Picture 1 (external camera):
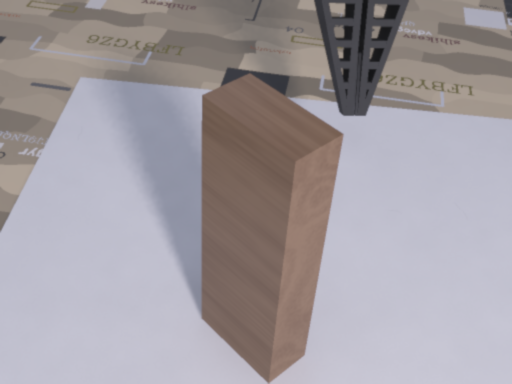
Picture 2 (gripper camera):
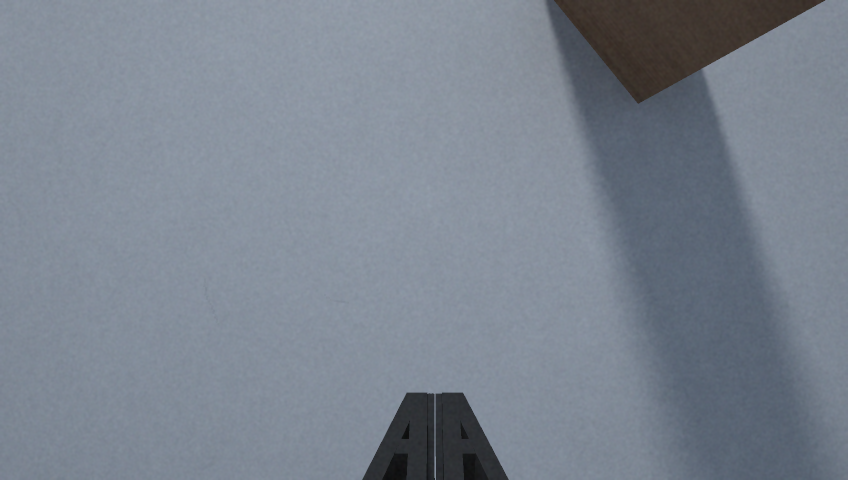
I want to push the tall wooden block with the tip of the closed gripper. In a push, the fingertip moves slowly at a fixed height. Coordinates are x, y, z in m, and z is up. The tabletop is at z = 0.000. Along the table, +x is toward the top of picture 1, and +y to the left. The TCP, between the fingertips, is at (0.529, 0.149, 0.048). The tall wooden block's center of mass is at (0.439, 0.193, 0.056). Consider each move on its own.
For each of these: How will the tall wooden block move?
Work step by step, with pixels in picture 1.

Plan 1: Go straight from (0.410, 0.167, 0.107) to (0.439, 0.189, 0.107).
Center of mass: (260, 242)
Path: (364, 192) to (280, 124)
The push is 0.107 m up, and the edge of the base is 0.021 m past the center of mass.
Tipping takes table friction over about 0.2, and most tables have more.
Answer: It starts to tip over.

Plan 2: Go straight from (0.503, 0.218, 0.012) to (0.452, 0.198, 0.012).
Center of mass: (260, 242)
Path: (200, 205) to (240, 292)
The line of the push goes through the center of mass.
That leaves almost no lever to turn it.
Answer: It slides along with almost no turn.
